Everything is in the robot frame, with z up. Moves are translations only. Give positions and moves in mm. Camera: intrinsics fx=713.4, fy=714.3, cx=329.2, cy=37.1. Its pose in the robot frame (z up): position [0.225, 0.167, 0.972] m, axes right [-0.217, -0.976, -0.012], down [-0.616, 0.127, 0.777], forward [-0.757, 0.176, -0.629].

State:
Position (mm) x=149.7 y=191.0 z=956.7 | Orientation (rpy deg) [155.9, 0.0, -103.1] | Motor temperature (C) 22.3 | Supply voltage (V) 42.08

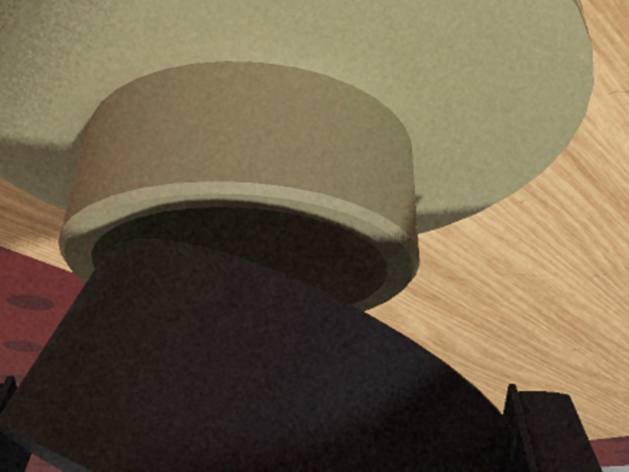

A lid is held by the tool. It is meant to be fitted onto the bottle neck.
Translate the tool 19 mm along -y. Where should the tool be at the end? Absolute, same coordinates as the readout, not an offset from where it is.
x=149.7 y=172.0 z=956.7
